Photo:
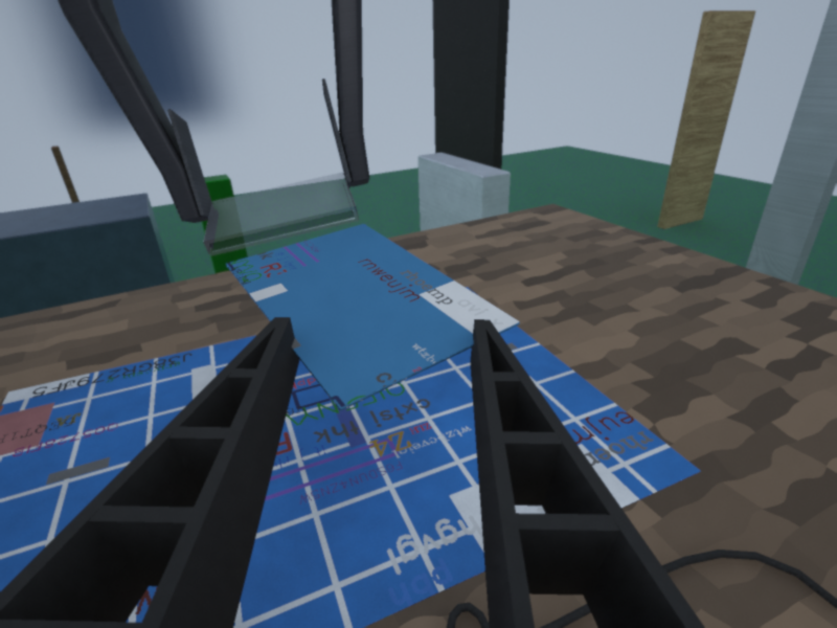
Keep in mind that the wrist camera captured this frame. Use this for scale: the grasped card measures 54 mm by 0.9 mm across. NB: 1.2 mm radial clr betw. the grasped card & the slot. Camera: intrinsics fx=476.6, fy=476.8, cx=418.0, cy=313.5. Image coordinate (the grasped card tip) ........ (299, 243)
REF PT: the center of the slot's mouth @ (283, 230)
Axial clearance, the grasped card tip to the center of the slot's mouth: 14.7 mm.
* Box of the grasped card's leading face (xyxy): [229, 224, 360, 264]
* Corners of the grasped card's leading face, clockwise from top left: (229, 262), (360, 224), (360, 226), (230, 264)
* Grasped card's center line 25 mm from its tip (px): (329, 268)
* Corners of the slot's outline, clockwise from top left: (209, 244), (352, 210), (354, 217), (212, 251)
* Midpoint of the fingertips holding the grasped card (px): (383, 340)
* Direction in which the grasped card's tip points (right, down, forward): [-0.57, -0.44, 0.69]
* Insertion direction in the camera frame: [-0.25, -0.58, 0.77]
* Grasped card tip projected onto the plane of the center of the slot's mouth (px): (297, 225)

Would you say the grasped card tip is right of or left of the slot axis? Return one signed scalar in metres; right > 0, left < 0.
+0.0055

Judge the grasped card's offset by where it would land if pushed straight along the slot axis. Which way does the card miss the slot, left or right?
right

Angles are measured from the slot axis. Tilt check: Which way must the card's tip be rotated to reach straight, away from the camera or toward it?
The tip must be rotated 6° toward the camera.

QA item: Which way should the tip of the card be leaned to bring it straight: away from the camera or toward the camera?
The tip should be leaned 6° toward the camera.

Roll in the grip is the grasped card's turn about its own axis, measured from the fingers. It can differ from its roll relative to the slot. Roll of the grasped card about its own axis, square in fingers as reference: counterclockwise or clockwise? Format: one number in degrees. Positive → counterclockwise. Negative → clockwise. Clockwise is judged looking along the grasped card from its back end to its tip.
+2

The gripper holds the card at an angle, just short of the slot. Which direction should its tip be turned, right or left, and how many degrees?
Right, 20 degrees

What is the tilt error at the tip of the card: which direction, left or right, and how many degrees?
Left, 20°

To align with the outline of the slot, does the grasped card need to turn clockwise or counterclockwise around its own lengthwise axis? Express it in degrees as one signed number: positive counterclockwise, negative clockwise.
+7

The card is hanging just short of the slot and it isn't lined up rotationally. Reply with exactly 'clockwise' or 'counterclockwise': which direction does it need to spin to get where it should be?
counterclockwise

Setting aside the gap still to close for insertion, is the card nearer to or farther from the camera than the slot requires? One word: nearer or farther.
nearer

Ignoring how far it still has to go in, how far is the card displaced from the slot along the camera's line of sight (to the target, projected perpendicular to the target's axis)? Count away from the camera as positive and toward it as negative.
-1.9 mm
